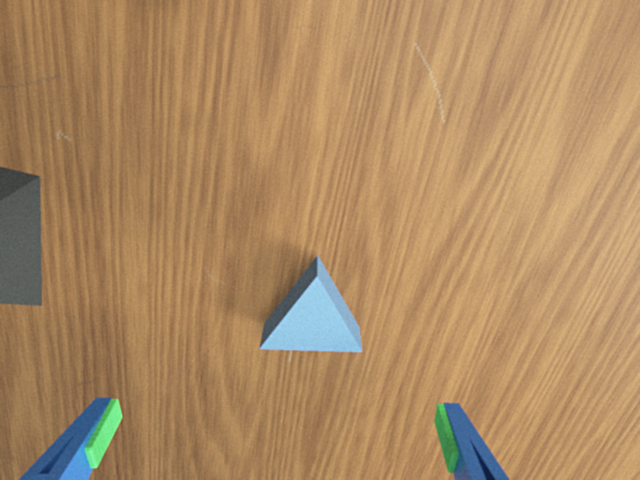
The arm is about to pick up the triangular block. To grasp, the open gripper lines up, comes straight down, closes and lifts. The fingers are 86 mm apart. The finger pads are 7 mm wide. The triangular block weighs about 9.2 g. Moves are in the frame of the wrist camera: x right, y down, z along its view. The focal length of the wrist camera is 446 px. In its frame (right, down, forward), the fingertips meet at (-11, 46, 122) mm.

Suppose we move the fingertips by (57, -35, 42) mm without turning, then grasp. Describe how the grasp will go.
A finger hits the triangular block on the way in.

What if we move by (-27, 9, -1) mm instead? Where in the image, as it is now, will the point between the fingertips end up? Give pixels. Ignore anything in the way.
(177, 443)

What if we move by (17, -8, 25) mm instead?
(337, 355)

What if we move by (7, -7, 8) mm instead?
(304, 375)

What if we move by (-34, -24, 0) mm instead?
(152, 323)

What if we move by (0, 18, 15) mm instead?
(282, 448)

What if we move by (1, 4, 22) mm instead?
(286, 395)
